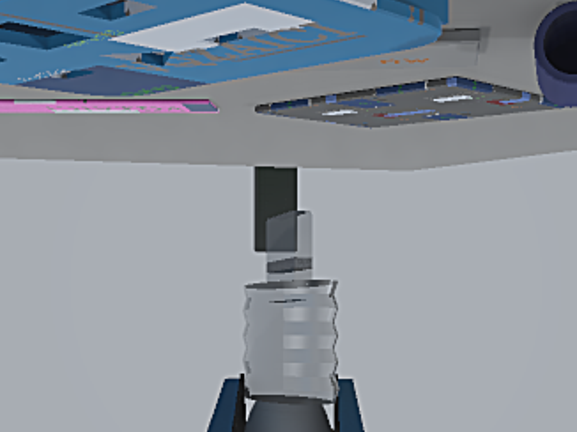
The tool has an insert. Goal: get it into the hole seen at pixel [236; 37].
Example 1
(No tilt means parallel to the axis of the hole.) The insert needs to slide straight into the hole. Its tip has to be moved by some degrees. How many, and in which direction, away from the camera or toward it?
8.0 degrees, toward the camera.
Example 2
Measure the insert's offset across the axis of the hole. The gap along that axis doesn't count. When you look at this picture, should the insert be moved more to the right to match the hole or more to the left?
left
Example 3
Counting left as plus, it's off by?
-9.2 mm
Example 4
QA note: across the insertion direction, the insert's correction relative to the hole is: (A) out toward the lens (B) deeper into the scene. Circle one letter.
A
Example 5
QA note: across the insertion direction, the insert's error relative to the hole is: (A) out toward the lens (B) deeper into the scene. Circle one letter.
B
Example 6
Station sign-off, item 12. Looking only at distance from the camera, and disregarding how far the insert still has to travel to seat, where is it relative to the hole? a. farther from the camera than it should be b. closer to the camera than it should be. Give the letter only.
a
